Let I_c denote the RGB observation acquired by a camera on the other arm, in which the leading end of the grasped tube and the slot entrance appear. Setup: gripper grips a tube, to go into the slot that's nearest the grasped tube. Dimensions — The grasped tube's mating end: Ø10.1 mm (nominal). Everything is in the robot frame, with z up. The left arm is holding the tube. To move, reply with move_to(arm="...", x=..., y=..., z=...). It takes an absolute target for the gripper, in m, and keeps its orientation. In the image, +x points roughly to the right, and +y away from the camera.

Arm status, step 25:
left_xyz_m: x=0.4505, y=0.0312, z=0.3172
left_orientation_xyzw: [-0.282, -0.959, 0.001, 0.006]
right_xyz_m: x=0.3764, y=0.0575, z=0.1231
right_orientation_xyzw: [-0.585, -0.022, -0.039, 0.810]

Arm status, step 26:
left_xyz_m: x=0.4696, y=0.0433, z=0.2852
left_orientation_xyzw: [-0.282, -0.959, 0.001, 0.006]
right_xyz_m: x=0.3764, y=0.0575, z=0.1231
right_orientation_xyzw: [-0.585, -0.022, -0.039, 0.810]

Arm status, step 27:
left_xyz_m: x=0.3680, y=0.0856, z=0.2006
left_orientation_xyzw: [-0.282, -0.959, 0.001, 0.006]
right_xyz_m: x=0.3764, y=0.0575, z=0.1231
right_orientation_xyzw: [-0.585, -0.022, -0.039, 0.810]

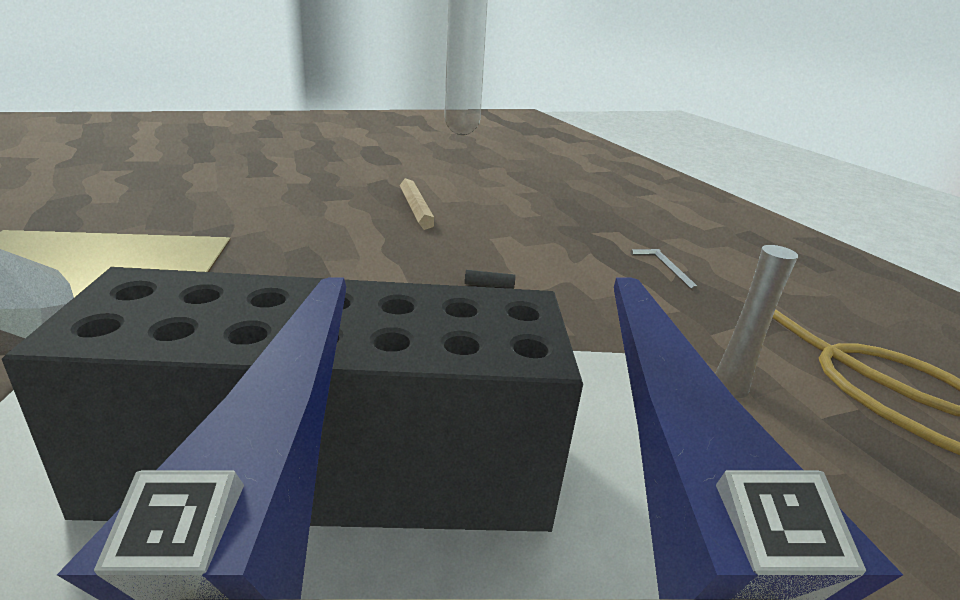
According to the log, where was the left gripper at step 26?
x=0.4696, y=0.0433, z=0.2852
